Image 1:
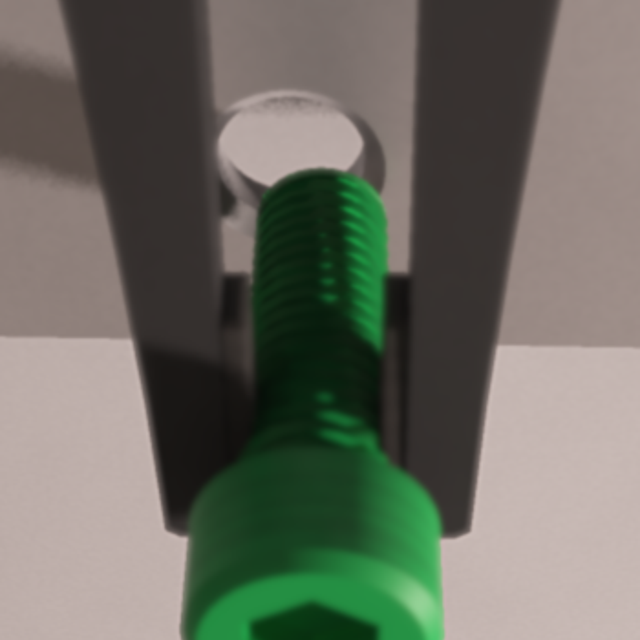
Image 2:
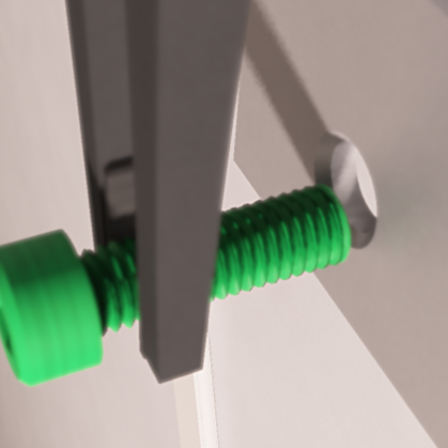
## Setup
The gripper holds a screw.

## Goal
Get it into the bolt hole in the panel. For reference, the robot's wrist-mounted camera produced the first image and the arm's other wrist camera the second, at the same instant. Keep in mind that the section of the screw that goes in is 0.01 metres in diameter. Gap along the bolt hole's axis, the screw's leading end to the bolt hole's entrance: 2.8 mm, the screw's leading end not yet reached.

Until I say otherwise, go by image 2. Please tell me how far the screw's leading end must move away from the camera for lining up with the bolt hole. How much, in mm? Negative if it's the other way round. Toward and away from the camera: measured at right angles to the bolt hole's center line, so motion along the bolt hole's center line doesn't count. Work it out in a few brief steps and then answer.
Image 2: tip at x=330, y=222, bolt hole at x=344, y=190
Image 1: tip at x=321, y=217, bolt hole at x=290, y=170
Let g be the gap along the axis, d the offset away from image 2's camera, and s the offset downward in image 2
s ≈ 3.2 mm
In image 2 it looks 2.5 mm out along the axis: 0.89 g + 0.45 d - 0.01 s = 2.5
In image 1 it looks 2.5 mm across the axis (right is positive): -0.64 d + 0.77 s = 2.5
Solving: g = 2.9 mm, d = -0.1 mm
=> 0.1
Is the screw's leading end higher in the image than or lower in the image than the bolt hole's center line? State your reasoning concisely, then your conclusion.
Tip at x=330, y=222, bolt hole at x=344, y=190
Gap along the axis ≈ 2.8 mm
Pushed straight in, it lands at x=351, y=216
Its miss has a component of 27.2 px toward the bottom of the picture
Scale that way ≈ 8.48 px/mm
Offset = 27.2 / 8.48 = 3.2 mm
=> Lower
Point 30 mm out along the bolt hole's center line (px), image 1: x=277, y=461
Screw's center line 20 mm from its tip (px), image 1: x=317, y=406
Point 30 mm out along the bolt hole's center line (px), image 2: x=105, y=258
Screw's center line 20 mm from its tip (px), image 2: x=173, y=269
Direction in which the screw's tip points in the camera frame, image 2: [0.93, -0.27, 0.25]
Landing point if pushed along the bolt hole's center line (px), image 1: x=322, y=193
